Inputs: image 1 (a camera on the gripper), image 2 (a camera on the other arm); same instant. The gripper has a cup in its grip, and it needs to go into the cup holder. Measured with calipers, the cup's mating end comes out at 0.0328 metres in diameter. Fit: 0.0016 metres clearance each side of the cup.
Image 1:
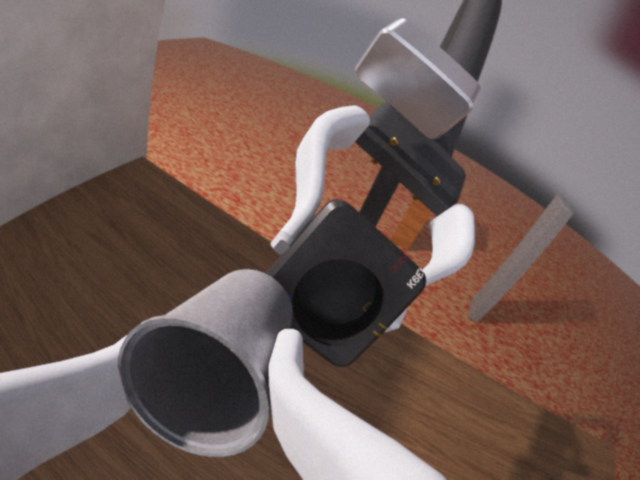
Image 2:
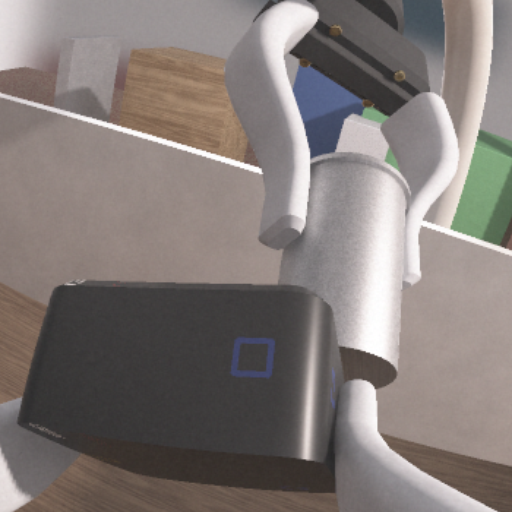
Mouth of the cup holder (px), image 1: (339, 304)
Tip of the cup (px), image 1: (250, 311)
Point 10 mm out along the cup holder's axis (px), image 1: (340, 313)
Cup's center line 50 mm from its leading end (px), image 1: (199, 378)
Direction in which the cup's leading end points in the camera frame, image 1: [0.06, -0.14, 0.99]
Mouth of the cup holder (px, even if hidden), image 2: (208, 350)
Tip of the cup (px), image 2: (331, 371)
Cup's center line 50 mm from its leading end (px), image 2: (347, 216)
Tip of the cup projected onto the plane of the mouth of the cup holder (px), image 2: (331, 387)
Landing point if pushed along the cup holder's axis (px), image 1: (252, 307)

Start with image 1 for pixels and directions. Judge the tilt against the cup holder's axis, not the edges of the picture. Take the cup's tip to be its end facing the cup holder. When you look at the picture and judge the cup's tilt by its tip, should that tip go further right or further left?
The tip should go further left.

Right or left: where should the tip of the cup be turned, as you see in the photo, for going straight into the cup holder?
left

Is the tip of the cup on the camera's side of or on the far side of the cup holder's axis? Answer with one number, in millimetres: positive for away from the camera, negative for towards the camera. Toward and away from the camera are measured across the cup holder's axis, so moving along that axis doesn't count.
+9.4

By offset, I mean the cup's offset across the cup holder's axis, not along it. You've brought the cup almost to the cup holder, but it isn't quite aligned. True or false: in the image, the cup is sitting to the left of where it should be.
True

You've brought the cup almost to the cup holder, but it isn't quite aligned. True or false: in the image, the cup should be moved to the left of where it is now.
False
